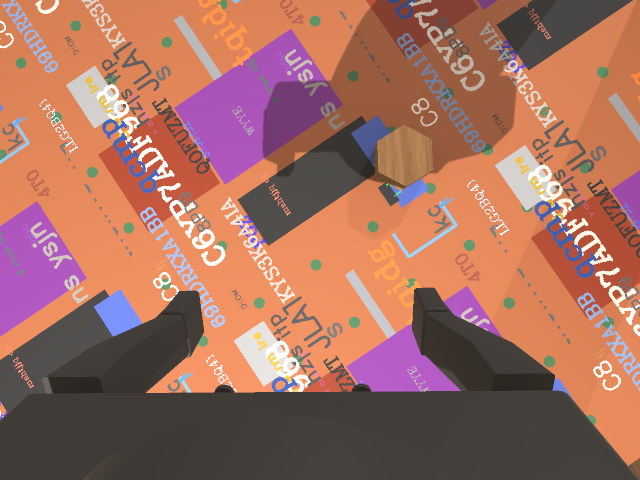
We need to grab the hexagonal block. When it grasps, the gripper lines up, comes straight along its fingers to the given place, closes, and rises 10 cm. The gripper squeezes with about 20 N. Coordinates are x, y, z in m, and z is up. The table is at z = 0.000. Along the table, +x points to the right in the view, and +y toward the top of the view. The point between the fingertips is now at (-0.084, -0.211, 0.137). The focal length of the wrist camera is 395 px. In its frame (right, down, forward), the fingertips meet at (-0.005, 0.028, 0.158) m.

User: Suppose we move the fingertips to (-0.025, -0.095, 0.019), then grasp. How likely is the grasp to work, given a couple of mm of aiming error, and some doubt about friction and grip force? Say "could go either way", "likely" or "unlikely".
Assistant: unlikely

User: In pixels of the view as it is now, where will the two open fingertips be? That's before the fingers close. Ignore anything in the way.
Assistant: (341, 119) and (462, 116)

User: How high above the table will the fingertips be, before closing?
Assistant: 0.019 m
